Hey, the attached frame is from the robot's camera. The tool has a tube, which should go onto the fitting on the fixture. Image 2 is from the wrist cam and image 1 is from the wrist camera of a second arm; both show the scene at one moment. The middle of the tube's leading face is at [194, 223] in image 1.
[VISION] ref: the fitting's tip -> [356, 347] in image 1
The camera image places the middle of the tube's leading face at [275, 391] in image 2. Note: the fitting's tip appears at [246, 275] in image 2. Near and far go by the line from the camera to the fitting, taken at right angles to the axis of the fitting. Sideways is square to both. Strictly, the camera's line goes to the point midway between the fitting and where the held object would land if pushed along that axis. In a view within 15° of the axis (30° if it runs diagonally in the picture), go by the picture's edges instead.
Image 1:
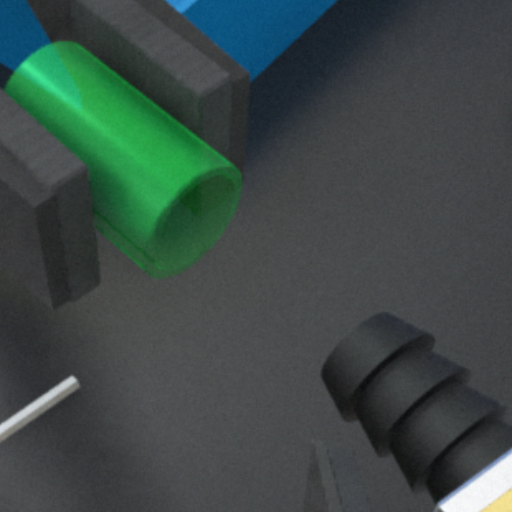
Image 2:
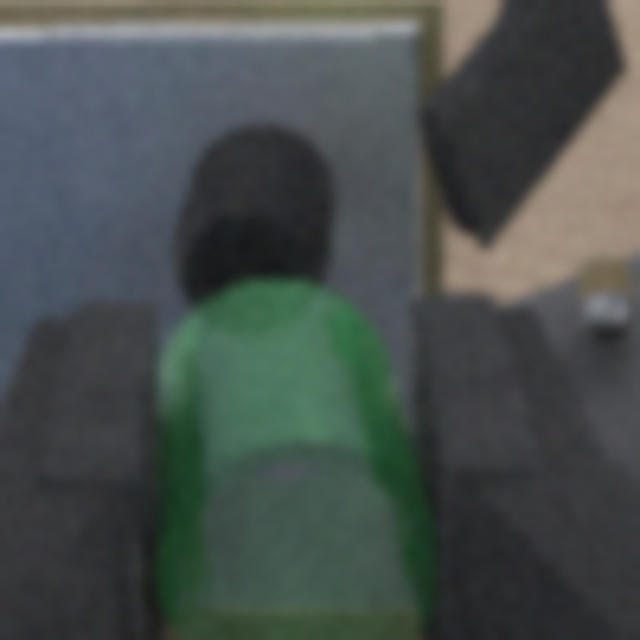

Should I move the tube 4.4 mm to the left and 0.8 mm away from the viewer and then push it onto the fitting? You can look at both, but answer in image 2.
No. Tilt the tube's tail end 6.0° to the left, pivoting on its leading end. Then make that move, and guide it straight on.

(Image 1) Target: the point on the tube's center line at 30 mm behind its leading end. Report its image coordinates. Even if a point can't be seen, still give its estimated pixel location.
[63, 115]

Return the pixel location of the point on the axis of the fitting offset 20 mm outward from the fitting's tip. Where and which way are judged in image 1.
[263, 254]

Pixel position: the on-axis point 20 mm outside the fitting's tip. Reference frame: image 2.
[231, 348]

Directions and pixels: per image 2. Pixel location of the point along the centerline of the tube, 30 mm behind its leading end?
[296, 542]

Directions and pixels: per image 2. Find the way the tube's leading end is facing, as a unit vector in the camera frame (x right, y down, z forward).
[-0.04, -0.26, 0.97]

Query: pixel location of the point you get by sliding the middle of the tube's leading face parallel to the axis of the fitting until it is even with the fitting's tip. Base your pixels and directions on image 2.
[292, 275]

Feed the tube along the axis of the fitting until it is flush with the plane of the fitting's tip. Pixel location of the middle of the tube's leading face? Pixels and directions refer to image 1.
[331, 363]
